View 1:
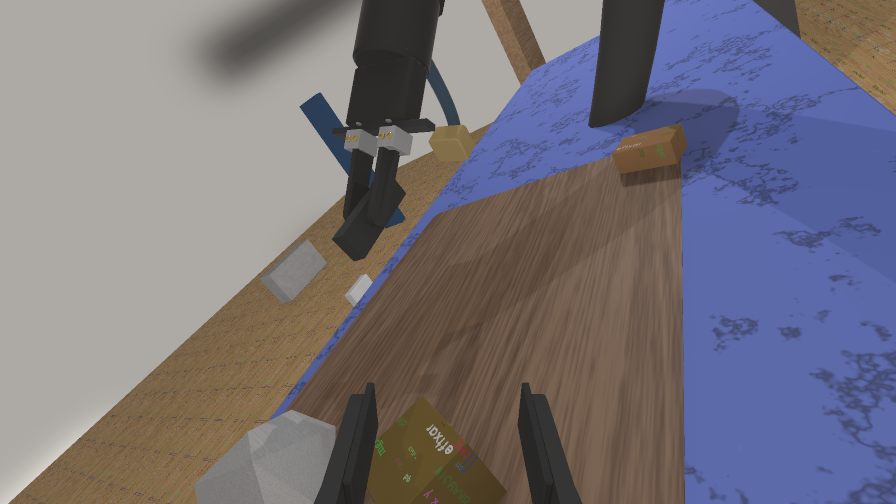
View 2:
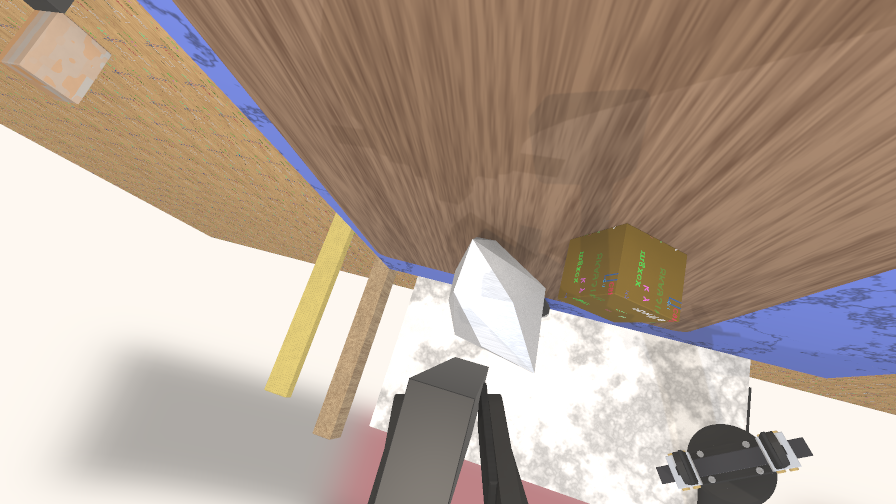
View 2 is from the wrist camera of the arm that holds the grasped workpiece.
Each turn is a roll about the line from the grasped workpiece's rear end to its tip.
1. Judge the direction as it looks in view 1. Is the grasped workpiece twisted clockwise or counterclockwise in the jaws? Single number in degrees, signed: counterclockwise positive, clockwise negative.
16
